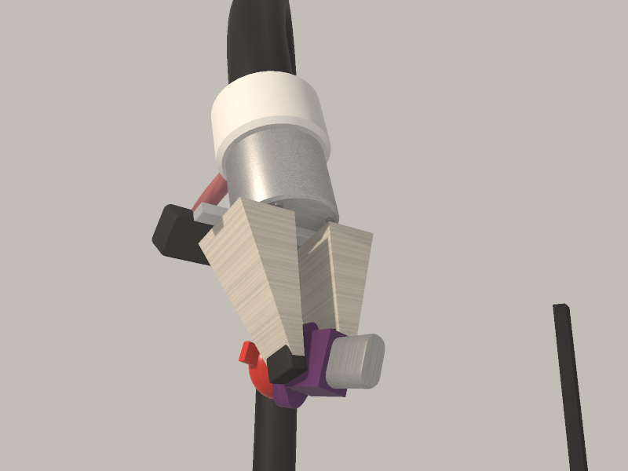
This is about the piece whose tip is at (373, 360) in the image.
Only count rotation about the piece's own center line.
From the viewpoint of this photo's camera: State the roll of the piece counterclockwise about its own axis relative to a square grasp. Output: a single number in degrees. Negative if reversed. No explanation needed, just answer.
-13
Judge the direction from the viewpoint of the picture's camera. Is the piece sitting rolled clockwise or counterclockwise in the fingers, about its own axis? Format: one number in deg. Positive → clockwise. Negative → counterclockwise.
+13
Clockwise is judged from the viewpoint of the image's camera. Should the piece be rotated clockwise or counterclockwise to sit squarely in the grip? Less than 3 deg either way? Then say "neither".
counterclockwise
